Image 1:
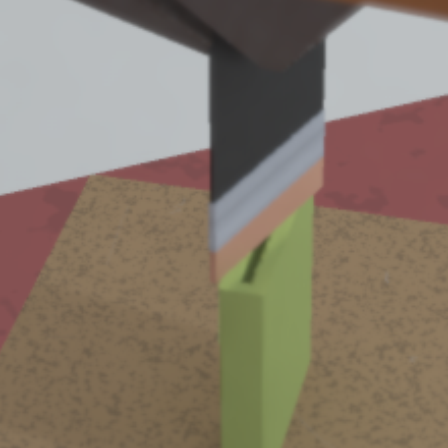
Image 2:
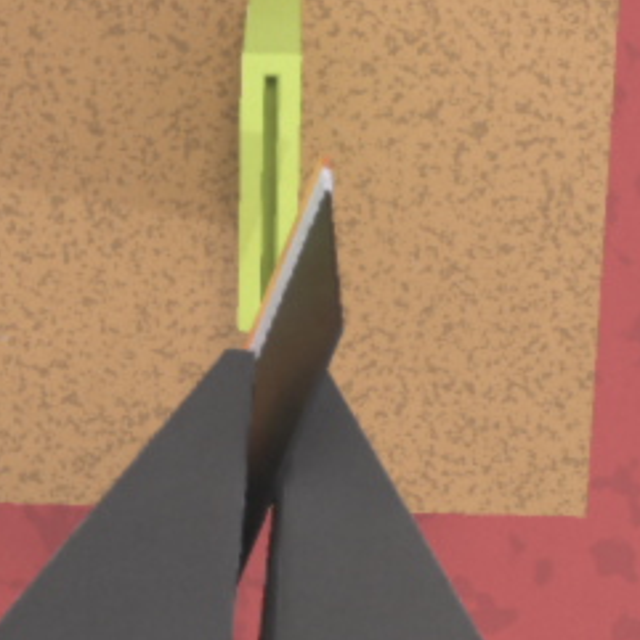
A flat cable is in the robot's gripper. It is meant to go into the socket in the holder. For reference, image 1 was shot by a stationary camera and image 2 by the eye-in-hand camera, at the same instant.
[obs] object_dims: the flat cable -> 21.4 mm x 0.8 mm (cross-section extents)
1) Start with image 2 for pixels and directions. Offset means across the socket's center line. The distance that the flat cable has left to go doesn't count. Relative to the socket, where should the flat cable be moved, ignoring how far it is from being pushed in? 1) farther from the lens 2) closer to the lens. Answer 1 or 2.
2
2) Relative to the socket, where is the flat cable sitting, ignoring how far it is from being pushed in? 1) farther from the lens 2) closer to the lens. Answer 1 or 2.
1
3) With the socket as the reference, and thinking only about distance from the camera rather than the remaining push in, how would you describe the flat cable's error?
Further from the camera than the target
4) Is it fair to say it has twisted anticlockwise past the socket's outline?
No
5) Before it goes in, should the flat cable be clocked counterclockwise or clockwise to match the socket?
counterclockwise
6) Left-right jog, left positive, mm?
1 mm
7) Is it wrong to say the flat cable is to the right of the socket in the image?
No
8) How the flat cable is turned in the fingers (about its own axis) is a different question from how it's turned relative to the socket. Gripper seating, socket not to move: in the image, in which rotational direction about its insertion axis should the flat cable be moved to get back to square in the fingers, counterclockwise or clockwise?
Counterclockwise
